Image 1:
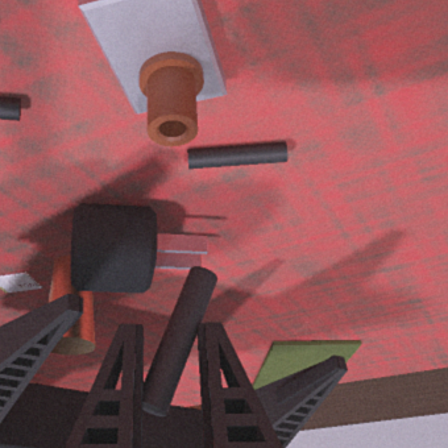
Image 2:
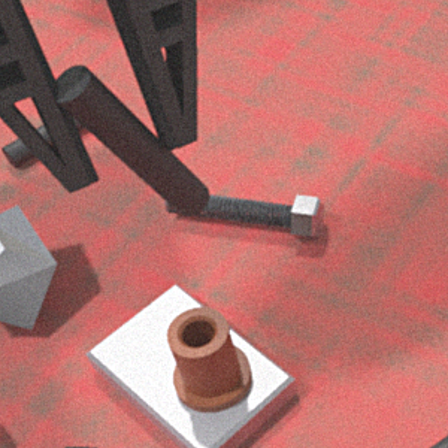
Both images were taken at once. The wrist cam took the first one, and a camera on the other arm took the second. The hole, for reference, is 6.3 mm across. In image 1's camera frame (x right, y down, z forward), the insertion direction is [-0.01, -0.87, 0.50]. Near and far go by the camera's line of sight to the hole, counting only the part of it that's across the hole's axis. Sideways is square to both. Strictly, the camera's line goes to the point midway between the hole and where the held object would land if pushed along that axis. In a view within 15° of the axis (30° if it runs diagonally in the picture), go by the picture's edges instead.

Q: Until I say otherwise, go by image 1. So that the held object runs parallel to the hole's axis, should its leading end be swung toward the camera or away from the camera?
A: toward
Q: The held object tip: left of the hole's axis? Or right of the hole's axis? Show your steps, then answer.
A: Leading end at (203, 274), hole at (172, 131)
Gap along the axis ≈ 35.1 mm
Pushed straight in, it lands at (196, 137)
Its miss has a component of 23.9 px right
Scale that way ≈ 4.36 px/mm
Offset = 23.9 / 4.36 = 5.5 mm
So: right
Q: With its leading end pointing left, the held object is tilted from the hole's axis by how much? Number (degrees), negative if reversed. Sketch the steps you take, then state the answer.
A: Leading end at (203, 274)
20 mm back along its center line: (169, 363)
If it were straight, that would be at (208, 371)
The difference has a component of 39.2 px left
At about 5.34 px/mm, that's 39.2 / 5.34 = 7.3 mm
Its back end leans asin(7.3 / 20) = 21° that way, so its leading end points right
So: -21
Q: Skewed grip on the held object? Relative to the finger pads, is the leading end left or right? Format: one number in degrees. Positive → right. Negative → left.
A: 22
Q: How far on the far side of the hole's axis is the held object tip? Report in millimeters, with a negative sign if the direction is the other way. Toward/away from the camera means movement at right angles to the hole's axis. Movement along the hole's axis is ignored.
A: 2.7
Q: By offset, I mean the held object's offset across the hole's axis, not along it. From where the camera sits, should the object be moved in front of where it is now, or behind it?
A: in front
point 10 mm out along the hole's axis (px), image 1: (173, 167)
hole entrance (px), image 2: (197, 331)
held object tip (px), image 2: (193, 200)
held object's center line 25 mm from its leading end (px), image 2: (91, 103)
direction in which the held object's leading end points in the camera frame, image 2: [0.35, 0.43, 0.84]
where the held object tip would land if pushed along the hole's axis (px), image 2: (230, 327)
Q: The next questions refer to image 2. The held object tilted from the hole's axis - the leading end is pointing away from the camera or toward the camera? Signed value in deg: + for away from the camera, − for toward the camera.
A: 2
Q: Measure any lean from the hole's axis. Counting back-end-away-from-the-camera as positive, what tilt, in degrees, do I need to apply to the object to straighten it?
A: 2 degrees
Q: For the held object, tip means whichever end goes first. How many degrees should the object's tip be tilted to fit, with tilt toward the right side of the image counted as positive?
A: -22°
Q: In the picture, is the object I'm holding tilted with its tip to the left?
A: No
